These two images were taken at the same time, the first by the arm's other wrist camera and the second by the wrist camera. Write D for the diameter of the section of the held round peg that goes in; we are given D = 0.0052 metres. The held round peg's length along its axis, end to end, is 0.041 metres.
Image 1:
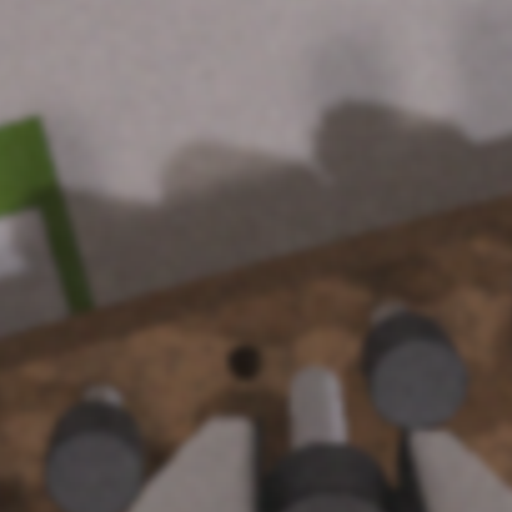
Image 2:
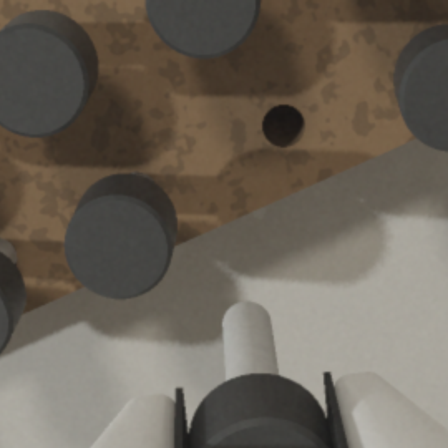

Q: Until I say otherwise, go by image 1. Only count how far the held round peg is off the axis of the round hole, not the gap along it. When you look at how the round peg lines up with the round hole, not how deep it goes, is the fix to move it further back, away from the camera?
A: Yes
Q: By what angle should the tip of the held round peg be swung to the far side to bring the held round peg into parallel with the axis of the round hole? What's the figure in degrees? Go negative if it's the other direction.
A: -1
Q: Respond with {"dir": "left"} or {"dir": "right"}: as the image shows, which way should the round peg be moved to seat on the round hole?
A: {"dir": "left"}
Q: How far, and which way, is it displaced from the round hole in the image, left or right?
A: 7.7 mm right
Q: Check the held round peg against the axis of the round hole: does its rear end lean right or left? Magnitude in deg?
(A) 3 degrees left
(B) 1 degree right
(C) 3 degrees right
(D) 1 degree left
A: A
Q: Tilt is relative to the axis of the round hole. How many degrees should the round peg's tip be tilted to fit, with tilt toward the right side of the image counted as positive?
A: -3°
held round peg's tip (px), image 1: (314, 388)
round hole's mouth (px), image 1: (244, 362)
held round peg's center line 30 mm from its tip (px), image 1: (326, 502)
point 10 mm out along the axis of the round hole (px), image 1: (248, 388)
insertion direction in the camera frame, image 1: [-0.10, -0.41, 0.91]
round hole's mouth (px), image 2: (283, 126)
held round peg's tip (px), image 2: (247, 323)
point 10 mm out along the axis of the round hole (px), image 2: (283, 144)
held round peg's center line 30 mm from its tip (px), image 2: (259, 437)
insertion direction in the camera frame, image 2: [0.01, -0.41, 0.91]
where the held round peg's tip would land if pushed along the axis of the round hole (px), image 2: (254, 218)
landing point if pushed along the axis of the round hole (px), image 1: (286, 283)
